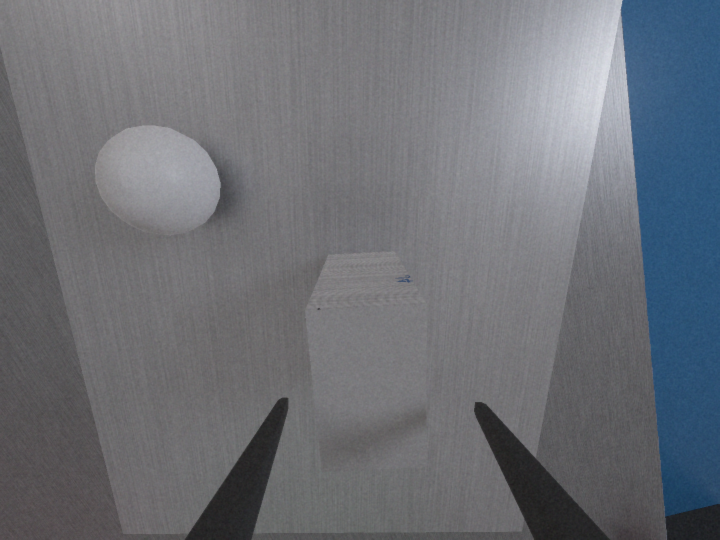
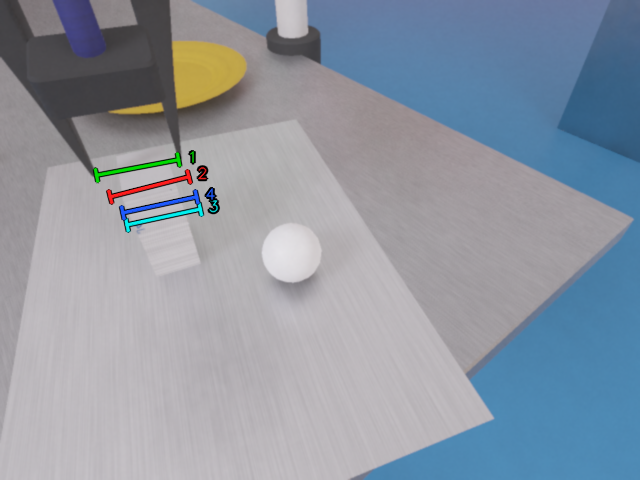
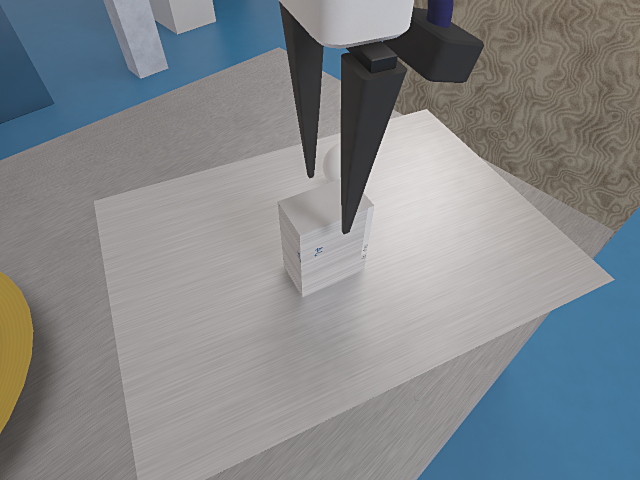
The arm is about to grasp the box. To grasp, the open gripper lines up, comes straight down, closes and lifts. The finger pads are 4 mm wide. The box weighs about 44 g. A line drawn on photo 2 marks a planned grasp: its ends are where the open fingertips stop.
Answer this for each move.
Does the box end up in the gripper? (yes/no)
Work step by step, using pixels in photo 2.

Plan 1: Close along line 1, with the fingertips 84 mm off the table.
Open fingertips: [96, 175] and [178, 159]
Way in: clear.
Between the pads: nothing. They close 4 mm short of it.
Answer: no
